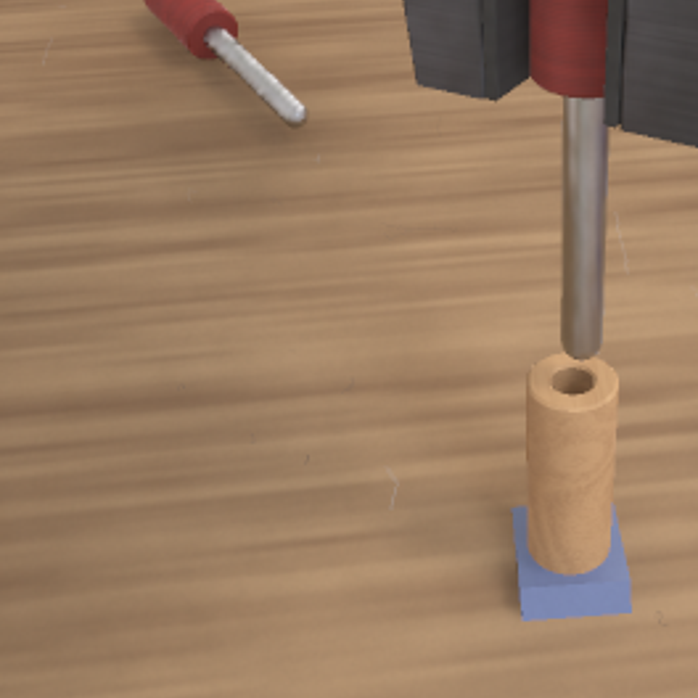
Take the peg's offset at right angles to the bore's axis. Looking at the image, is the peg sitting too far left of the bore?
No

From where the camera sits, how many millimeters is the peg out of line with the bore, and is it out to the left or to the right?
1 mm, to the right

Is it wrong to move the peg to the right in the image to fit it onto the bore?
Yes
